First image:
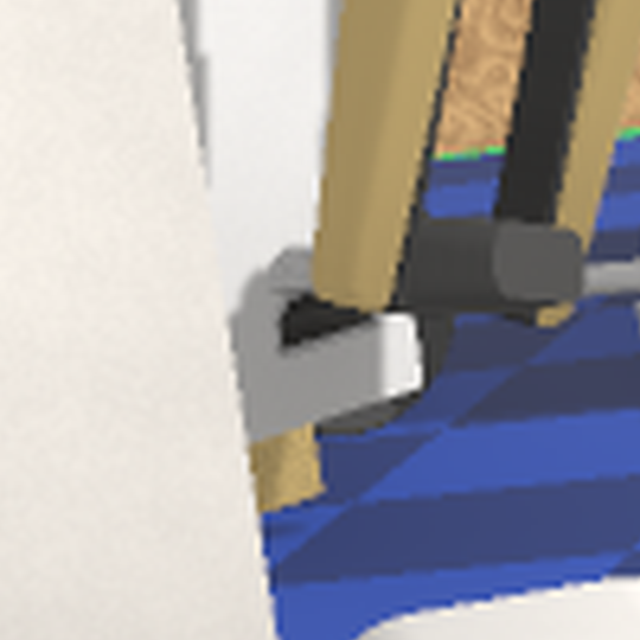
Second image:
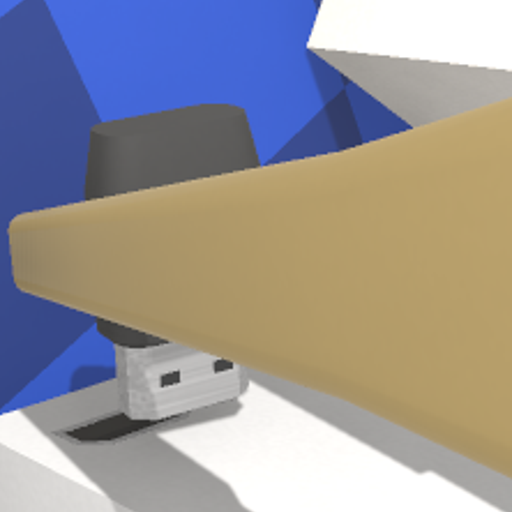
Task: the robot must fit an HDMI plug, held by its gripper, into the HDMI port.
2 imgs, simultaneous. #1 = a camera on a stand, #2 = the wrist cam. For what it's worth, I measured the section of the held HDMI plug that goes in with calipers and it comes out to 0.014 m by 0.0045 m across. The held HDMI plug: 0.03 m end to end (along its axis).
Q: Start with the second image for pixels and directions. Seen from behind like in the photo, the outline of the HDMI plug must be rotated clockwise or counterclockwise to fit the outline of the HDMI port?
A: counterclockwise
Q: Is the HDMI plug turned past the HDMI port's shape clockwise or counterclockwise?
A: clockwise
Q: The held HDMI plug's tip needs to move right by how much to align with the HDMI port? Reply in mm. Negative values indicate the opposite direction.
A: -6.2
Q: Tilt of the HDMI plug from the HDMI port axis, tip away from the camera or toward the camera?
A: away
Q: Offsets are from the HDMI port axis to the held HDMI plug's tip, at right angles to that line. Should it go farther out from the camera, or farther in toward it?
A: Farther out from the camera, 1.2 mm.
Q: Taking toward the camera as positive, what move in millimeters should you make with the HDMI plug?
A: -1.2 mm
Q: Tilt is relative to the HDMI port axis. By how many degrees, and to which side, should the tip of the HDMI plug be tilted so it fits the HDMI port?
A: 2.9° to the left
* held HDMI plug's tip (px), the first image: (311, 272)
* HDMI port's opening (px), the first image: (325, 312)
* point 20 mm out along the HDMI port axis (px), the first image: (466, 308)
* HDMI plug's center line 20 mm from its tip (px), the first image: (461, 266)
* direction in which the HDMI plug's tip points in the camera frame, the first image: [-0.79, 0.07, 0.61]
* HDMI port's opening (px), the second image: (130, 421)
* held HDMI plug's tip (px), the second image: (188, 402)
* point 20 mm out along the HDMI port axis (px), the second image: (126, 238)
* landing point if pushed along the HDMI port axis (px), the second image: (188, 425)
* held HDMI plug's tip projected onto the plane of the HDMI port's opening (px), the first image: (293, 273)
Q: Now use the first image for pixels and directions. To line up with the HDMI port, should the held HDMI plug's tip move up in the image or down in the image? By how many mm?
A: down, 4.2 mm
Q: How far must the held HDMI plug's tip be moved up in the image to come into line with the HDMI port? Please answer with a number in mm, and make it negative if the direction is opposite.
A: -4.2
